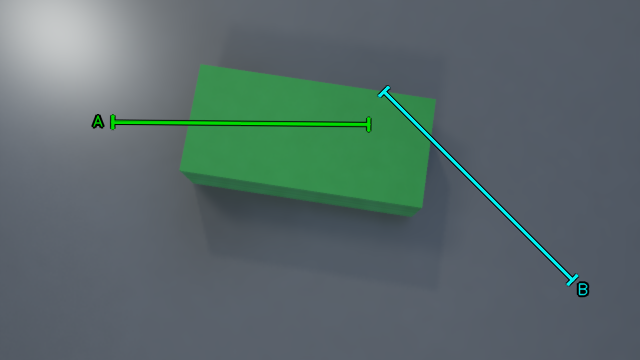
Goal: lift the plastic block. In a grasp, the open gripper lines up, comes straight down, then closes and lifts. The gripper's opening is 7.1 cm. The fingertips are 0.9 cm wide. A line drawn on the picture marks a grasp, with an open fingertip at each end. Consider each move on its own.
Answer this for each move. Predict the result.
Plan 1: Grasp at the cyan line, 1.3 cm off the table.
A finger hits the plastic block on the way in.
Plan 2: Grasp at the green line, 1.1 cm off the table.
A finger hits the plastic block on the way in.
